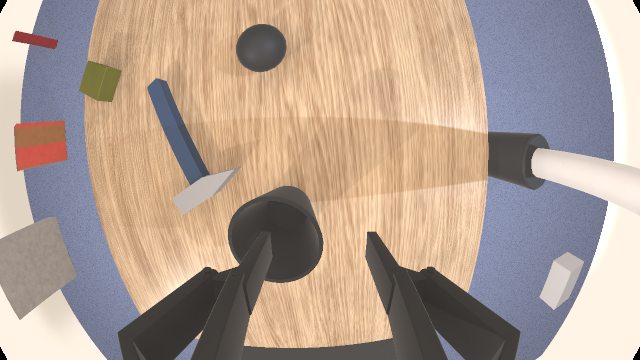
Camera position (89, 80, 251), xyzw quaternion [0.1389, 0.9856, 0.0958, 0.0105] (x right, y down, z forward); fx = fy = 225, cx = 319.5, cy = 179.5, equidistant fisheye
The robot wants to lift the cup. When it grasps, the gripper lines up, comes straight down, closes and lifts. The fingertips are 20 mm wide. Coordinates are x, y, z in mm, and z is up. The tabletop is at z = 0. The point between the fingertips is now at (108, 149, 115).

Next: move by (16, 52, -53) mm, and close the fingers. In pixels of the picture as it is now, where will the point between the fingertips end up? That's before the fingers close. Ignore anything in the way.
(317, 268)

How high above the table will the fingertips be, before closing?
62 mm

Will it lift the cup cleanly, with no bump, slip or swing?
No.
